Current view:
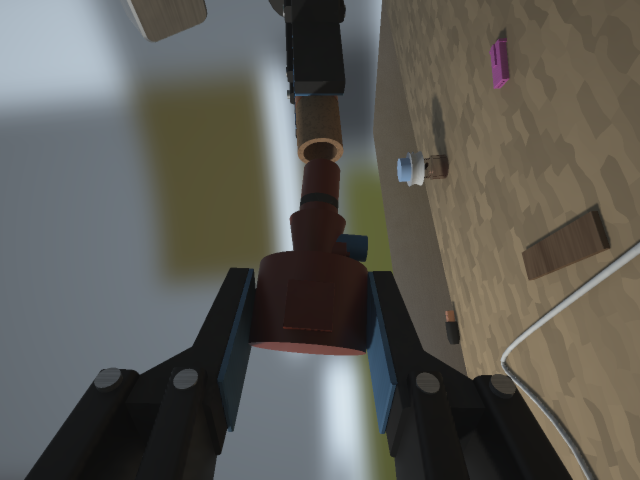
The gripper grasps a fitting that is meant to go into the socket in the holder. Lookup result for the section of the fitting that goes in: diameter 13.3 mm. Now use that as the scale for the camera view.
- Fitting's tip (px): (322, 169)
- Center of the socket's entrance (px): (320, 152)
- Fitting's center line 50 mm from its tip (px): (310, 305)
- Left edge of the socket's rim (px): (303, 154)
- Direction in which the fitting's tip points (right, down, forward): [0.07, -0.92, 0.38]
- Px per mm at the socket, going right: 2.5
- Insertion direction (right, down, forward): [-0.06, -0.93, 0.37]
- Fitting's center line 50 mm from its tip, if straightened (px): (332, 306)
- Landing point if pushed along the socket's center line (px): (320, 140)
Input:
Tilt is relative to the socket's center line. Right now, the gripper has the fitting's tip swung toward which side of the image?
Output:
Right
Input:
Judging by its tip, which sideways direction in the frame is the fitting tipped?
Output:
Right
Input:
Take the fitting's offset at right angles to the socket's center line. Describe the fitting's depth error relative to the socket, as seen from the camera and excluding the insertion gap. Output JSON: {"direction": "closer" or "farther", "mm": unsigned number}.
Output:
{"direction": "closer", "mm": 8.0}
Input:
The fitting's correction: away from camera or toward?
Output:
Away from the camera.
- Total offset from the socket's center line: 8.0 mm
